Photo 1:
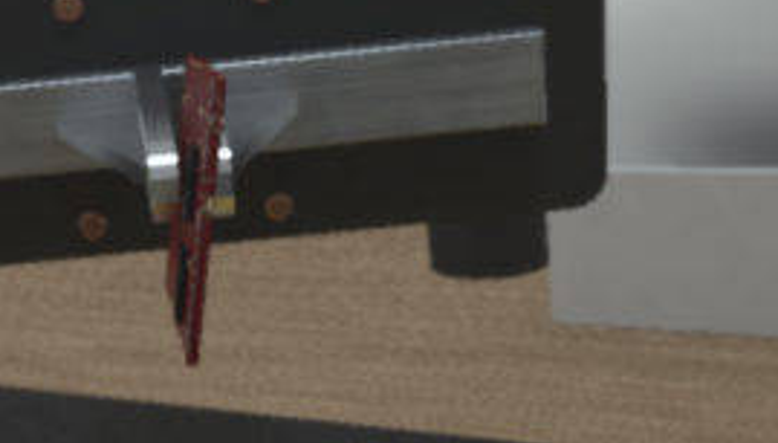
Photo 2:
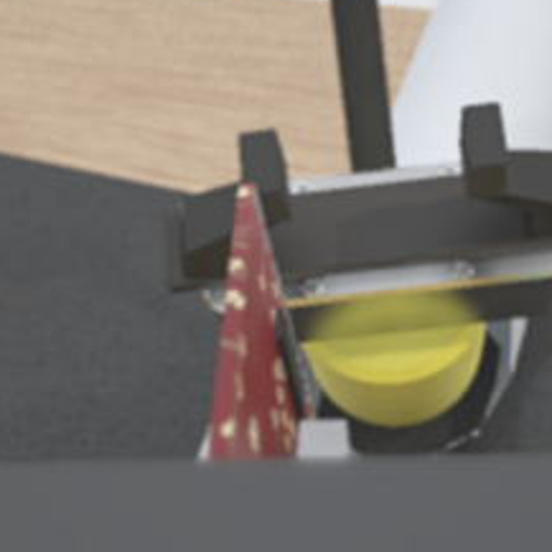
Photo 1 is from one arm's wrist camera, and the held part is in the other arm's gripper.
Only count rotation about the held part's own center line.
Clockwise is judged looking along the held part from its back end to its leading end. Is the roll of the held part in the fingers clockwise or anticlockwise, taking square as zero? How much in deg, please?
anticlockwise, 11°
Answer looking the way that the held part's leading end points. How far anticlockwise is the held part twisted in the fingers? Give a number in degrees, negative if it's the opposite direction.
+11
